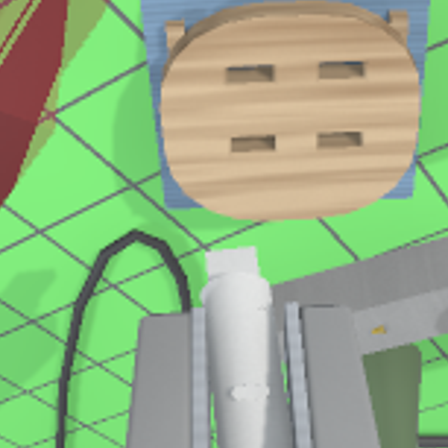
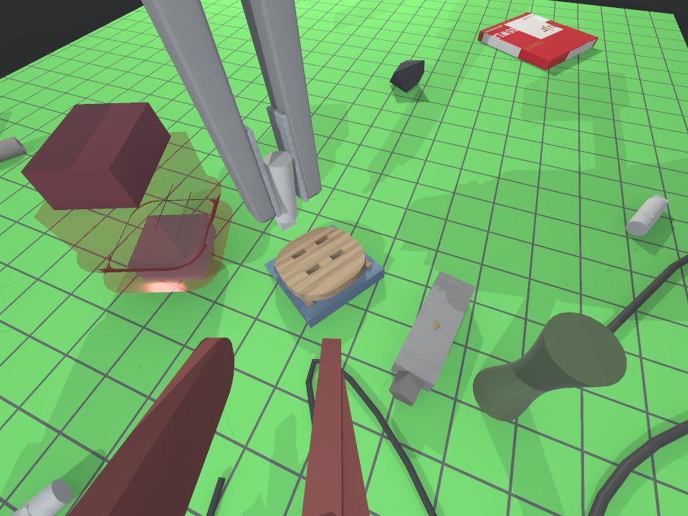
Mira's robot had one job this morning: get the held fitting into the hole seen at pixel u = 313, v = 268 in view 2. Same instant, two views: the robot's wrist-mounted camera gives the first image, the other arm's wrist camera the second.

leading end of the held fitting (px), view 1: (230, 254)
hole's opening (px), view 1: (253, 145)
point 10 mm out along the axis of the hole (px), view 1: (256, 183)
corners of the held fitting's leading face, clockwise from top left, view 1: (205, 251), (255, 245), (255, 257), (206, 263)
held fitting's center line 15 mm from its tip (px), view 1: (242, 342)
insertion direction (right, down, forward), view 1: [-0.01, -0.76, 0.65]
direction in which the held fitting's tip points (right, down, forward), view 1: [-0.09, -0.85, 0.51]
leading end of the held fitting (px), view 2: (287, 225)
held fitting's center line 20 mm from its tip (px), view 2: (282, 190)
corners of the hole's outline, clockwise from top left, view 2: (305, 270), (317, 263), (321, 266), (308, 274)
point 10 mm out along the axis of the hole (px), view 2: (309, 255)
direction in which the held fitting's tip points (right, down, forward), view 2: [-0.04, 0.60, 0.80]
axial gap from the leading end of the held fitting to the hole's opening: 0.0299 m
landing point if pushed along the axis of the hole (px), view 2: (302, 269)
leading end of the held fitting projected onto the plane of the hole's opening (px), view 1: (225, 131)

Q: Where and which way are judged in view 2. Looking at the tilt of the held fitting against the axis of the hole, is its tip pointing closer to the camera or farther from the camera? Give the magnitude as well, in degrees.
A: 8° farther

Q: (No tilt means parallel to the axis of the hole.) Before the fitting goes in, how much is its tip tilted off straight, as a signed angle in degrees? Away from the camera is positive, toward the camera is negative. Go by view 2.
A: +8°

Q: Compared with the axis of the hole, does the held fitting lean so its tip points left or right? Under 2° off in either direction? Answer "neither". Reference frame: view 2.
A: left

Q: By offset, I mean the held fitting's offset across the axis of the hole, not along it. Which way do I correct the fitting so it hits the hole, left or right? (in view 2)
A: right
